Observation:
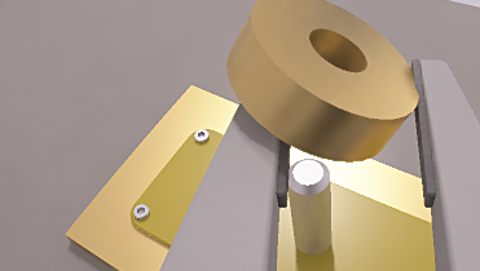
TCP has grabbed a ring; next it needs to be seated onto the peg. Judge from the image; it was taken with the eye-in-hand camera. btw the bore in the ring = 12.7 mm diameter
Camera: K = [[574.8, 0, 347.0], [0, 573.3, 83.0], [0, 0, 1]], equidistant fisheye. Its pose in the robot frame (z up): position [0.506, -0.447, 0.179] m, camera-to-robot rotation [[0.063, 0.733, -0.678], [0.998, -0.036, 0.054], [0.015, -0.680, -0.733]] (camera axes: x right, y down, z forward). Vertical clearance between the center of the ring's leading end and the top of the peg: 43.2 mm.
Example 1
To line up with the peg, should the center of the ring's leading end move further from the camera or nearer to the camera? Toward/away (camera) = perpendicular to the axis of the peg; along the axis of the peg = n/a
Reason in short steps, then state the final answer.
Lower end at (310,93), peg at (308,172)
Gap along the axis ≈ 43.2 mm
Pushed straight on, it lands at (316,204)
Its miss has a component of 32.1 px nearer to the camera
Scale that way ≈ 3.15 px/mm
Offset = 32.1 / 3.15 = 10.2 mm
Answer: further
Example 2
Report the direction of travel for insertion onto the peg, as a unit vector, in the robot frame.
[0.00, 0.00, -1.00]
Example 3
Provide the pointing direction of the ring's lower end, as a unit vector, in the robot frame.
[0.16, -0.49, -0.86]
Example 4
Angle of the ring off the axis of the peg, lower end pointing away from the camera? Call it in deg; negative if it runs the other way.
-10
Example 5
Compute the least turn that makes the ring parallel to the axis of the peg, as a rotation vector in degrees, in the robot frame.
[29, 10, 0]
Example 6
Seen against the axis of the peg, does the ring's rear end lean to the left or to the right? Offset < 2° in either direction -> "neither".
right
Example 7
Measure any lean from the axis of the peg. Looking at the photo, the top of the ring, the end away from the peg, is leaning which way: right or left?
right
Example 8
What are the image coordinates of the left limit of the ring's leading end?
(226,61)
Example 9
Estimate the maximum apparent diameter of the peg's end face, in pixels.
30
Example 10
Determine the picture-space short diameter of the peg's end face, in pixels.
25
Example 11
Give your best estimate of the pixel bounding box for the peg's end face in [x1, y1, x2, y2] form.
[293, 160, 323, 184]
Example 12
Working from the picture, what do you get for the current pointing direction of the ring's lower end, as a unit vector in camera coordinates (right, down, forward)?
[-0.49, 0.72, 0.49]
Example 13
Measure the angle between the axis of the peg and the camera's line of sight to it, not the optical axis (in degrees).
34
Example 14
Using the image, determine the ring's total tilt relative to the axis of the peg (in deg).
31
